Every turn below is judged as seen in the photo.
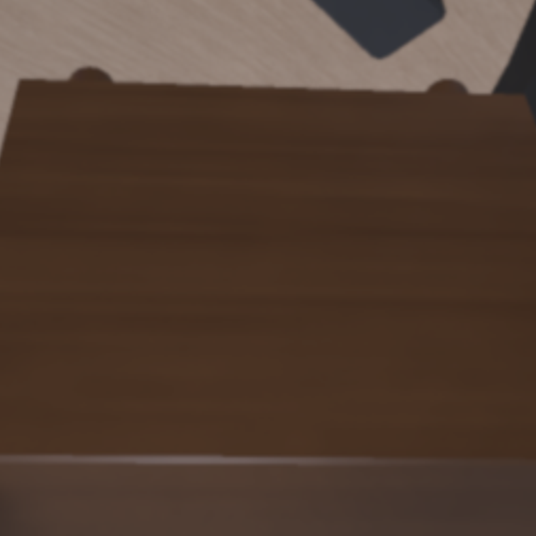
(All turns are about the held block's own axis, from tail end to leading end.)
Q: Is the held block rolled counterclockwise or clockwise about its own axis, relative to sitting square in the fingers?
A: clockwise
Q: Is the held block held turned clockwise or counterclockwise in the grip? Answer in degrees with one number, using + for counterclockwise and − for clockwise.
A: -7
